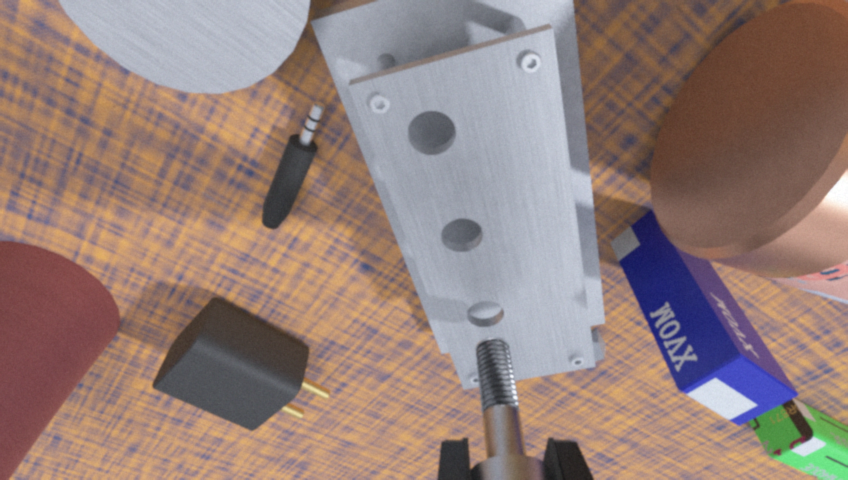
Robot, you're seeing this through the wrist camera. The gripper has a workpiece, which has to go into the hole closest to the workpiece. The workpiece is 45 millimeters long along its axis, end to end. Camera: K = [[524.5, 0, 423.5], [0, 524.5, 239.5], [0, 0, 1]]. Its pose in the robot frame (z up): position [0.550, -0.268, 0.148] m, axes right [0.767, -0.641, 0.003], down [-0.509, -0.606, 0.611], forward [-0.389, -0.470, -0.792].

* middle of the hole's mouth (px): (485, 314)
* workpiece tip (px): (492, 346)
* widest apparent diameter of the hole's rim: 37 px
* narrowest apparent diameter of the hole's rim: 26 px
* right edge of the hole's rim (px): (503, 312)
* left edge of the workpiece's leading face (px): (475, 348)
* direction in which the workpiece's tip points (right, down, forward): [-0.01, -0.66, 0.75]
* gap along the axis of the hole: 11 mm
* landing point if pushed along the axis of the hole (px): (488, 318)
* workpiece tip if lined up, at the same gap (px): (489, 342)
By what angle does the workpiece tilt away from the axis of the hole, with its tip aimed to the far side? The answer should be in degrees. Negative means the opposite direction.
-4
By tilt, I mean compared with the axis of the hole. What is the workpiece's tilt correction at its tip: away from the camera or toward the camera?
The tip needs 4° away from the camera.
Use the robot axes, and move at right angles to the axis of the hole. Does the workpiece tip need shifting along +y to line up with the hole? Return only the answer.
yes
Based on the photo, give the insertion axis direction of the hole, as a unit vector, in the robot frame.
[0.00, 0.00, -1.00]
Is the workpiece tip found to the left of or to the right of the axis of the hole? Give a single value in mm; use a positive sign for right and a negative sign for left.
1
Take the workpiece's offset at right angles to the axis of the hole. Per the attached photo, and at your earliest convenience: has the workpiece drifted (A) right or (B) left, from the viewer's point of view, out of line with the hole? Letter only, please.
A
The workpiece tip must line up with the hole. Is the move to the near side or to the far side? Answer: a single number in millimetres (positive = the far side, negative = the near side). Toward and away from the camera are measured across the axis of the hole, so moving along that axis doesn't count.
-2
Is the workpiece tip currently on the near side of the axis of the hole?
no
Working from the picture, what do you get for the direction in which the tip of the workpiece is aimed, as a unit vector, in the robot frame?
[0.04, 0.05, -1.00]
